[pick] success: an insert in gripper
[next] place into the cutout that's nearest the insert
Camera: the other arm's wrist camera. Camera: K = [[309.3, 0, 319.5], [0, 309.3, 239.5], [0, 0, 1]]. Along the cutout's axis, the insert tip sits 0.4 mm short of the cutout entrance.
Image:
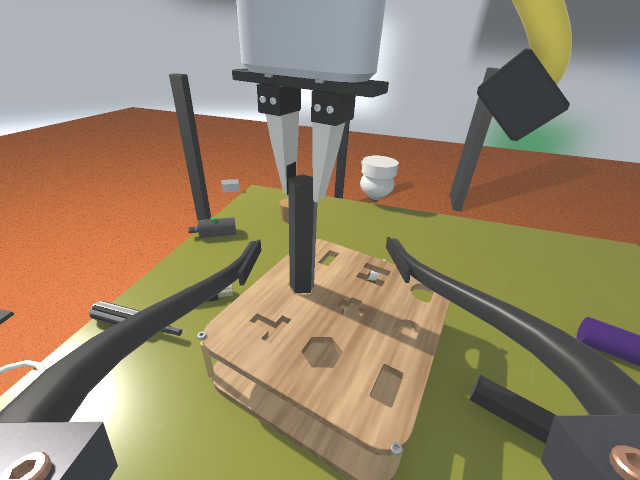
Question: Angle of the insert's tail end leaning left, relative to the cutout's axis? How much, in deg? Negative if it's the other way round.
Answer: 0
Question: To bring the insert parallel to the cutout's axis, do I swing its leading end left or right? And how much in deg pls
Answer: 0 degrees
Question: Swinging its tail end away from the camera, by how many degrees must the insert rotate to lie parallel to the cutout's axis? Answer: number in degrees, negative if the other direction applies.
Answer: 0
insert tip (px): [302, 285]
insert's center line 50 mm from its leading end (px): [302, 238]
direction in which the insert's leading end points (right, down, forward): [-0.04, 0.84, 0.54]
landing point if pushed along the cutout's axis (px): [302, 286]
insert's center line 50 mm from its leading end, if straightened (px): [303, 238]
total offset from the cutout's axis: 0.0 mm
